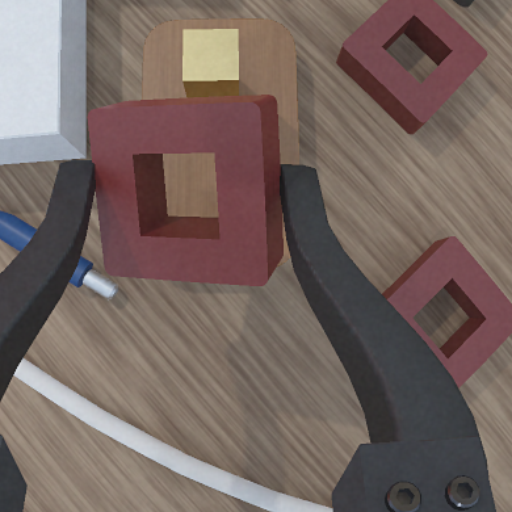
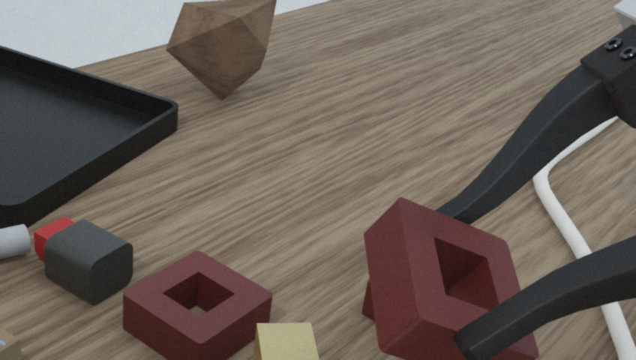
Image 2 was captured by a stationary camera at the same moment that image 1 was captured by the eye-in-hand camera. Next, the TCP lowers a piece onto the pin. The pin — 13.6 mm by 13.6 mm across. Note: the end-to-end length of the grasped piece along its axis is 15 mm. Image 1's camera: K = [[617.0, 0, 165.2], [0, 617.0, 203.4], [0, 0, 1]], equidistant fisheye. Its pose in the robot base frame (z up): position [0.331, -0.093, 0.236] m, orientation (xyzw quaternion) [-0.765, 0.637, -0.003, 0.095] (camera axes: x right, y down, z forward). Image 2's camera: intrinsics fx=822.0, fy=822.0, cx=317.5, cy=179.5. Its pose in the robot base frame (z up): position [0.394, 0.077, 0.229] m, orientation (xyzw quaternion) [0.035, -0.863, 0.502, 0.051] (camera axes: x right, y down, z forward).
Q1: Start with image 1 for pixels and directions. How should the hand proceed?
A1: Tilt the piece's rear end 20° right and 21° away from the camera, pivoting on its leading end. Shift the piece 7 mm right and 32 mm away from the camera. Then guide it straight on.
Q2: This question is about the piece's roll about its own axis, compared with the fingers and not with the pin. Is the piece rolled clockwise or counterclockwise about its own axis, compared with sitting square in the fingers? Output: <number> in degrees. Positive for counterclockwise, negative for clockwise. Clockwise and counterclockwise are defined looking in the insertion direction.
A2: 6
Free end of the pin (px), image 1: (210, 54)
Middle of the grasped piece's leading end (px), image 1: (200, 179)
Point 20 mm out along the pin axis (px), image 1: (206, 19)
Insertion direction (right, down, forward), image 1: [0.12, 0.15, 0.98]
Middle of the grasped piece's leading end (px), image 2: (428, 307)
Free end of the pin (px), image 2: (287, 341)
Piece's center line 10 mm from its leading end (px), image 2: (454, 285)
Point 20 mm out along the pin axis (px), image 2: (296, 274)
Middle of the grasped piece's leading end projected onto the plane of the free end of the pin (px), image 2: (419, 343)
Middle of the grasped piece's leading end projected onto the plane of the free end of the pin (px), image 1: (203, 188)
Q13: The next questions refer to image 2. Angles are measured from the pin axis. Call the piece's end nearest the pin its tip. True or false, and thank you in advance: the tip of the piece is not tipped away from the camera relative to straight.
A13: False
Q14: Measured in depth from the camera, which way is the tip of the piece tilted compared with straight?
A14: Away from the camera
